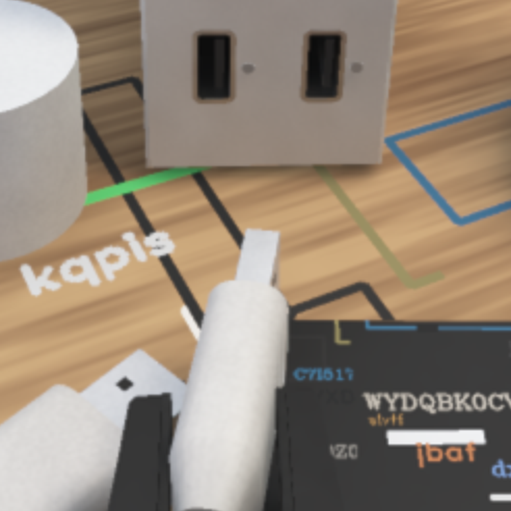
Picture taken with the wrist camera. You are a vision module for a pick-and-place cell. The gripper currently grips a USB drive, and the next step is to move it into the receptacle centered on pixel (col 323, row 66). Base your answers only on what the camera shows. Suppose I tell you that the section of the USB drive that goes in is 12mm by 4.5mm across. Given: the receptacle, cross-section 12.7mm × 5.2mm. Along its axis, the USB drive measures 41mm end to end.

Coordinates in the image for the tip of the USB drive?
(262, 262)

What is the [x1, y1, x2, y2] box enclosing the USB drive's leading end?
[245, 227, 280, 296]

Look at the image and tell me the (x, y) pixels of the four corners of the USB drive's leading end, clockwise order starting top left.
(246, 227), (280, 230), (279, 296), (245, 293)

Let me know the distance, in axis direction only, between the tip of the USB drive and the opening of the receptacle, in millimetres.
43.3 mm

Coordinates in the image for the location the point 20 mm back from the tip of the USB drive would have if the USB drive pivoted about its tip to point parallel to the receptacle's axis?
(269, 382)

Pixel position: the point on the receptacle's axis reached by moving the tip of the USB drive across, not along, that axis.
(348, 258)

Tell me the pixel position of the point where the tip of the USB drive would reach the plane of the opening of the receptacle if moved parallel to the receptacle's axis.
(252, 68)

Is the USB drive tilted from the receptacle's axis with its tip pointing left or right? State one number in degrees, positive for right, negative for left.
10.6

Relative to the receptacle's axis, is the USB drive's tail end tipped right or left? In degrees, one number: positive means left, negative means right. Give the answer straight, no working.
10.6

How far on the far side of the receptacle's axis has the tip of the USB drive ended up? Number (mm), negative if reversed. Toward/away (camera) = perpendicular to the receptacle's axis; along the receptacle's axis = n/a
-0.9

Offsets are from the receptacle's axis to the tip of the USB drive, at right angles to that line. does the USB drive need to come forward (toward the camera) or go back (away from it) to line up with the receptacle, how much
back, 0.9 mm

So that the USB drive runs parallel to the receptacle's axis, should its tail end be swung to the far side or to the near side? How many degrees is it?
far side, 0.9 degrees

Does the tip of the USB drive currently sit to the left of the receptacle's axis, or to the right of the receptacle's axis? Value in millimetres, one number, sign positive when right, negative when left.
-11.4

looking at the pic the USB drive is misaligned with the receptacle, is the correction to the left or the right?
to the right

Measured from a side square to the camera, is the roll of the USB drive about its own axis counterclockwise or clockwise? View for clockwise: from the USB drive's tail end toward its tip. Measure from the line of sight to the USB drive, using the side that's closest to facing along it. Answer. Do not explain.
counterclockwise

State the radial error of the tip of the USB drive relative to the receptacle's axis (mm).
11.4 mm
